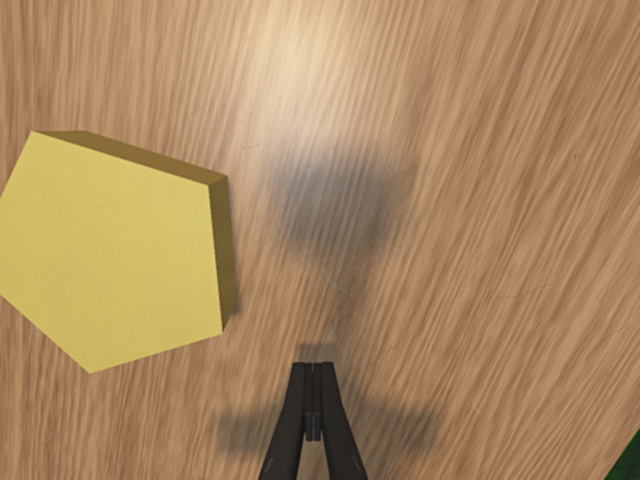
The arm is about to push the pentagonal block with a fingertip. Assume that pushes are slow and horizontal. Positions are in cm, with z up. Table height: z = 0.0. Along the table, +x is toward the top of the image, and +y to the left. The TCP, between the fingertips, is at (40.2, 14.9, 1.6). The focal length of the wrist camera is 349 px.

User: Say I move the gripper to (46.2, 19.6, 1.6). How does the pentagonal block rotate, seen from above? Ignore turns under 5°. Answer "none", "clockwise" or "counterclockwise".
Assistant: counterclockwise
